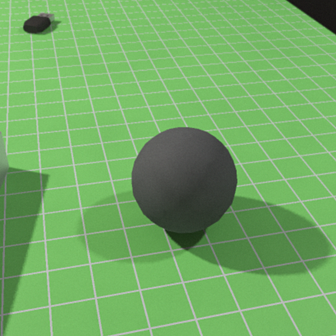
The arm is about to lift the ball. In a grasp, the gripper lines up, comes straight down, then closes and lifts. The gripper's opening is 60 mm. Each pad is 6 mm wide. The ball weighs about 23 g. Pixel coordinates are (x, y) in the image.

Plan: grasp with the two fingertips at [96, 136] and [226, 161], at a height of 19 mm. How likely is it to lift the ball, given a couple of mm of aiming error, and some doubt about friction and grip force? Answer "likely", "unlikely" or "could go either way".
unlikely
